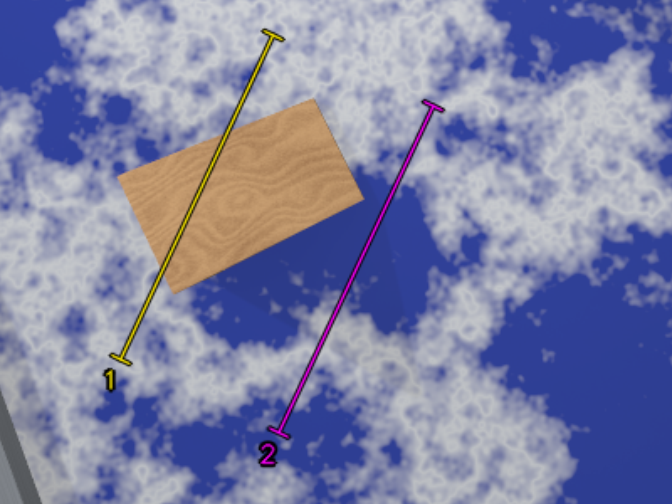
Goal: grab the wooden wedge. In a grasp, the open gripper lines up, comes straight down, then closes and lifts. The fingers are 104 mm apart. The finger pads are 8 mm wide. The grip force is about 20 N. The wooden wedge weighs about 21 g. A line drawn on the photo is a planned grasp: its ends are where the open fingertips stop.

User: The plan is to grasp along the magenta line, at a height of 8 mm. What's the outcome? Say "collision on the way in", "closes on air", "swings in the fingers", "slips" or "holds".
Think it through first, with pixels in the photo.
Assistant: Open fingertips: [278, 432] and [433, 106]
Way in: clear.
Between the pads: nothing. They close 8 mm to the side of it.
Answer: closes on air
